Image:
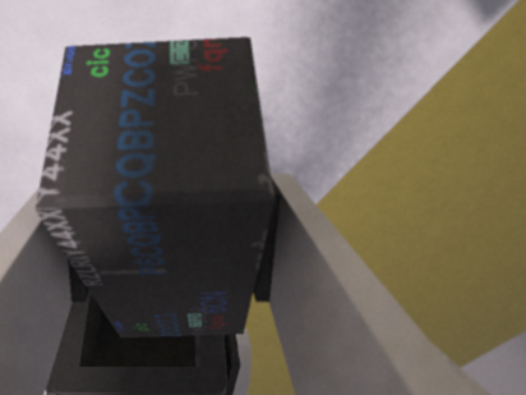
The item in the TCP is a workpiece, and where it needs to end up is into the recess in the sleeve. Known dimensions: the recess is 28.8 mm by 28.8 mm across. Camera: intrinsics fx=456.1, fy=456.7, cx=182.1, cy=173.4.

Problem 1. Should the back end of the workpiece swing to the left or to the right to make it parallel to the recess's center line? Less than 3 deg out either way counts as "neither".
Right
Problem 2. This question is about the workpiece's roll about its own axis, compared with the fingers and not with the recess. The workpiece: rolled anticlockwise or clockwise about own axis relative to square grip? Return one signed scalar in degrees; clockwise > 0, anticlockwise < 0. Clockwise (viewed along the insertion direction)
0
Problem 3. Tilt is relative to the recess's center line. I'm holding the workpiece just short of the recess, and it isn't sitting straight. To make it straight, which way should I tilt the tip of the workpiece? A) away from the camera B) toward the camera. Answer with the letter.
B
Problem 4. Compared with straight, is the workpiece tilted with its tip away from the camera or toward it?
It's tilted with its tip away from the camera.
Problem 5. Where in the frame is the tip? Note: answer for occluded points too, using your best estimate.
[181, 278]
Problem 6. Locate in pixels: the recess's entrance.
[143, 311]
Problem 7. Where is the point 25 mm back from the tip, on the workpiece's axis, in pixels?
[174, 231]
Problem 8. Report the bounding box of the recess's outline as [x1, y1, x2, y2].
[79, 264, 200, 367]
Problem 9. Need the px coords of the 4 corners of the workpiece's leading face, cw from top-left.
[131, 232], [230, 228], [238, 330], [126, 334]
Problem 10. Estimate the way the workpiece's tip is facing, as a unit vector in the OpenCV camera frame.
[0.05, 0.55, 0.84]
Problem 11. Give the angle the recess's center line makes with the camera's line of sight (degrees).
29 deg
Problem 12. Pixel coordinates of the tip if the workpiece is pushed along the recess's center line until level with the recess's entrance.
[180, 310]
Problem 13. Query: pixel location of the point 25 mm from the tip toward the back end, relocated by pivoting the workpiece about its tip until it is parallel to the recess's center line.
[183, 208]
